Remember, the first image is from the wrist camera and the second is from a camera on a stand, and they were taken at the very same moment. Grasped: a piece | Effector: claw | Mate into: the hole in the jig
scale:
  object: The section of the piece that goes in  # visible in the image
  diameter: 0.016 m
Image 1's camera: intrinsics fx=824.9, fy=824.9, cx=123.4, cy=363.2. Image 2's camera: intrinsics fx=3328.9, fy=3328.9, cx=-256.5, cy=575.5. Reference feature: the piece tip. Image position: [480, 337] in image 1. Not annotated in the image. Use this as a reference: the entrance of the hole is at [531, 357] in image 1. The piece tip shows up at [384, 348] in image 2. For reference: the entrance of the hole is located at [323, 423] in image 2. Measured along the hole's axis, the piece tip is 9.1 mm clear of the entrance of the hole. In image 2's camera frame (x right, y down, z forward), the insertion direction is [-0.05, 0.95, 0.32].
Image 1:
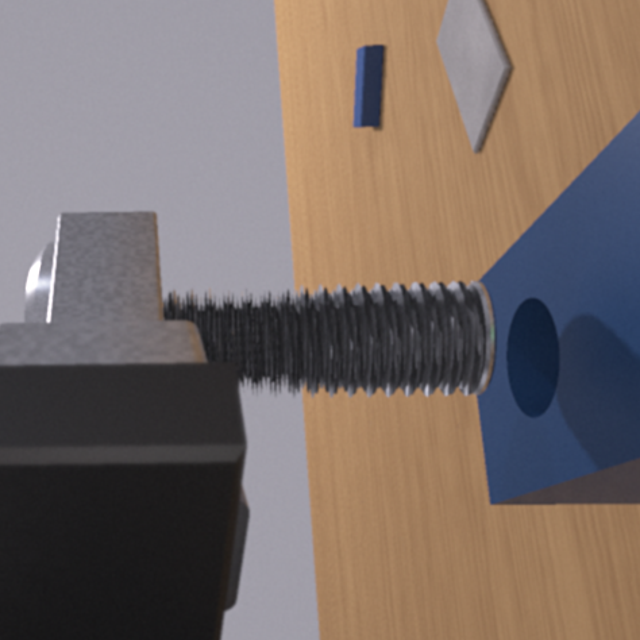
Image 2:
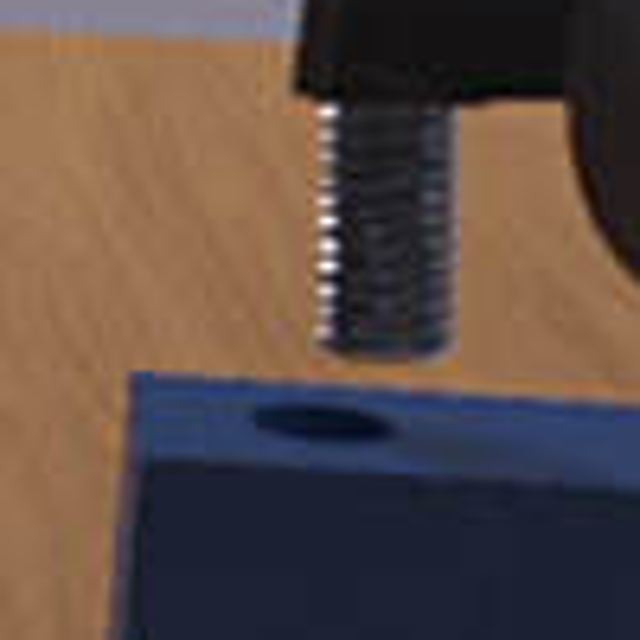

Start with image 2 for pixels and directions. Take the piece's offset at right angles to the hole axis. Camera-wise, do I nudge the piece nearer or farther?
nearer
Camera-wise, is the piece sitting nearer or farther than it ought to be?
farther
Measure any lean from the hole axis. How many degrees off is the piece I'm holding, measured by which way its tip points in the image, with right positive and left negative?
5°
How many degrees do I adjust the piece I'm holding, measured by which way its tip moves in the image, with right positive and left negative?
-5°
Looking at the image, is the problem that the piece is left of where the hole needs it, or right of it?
It's right of it.
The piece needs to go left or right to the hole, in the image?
Left
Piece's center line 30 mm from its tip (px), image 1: [255, 342]
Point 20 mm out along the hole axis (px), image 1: [387, 359]
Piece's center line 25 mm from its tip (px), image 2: [390, 132]
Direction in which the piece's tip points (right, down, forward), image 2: [0.03, 0.95, 0.30]
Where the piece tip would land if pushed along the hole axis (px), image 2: [376, 424]
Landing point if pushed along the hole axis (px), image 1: [549, 336]
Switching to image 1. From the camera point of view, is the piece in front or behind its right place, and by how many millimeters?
In front, 6 mm
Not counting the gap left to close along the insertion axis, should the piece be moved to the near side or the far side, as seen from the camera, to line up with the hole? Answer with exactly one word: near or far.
far
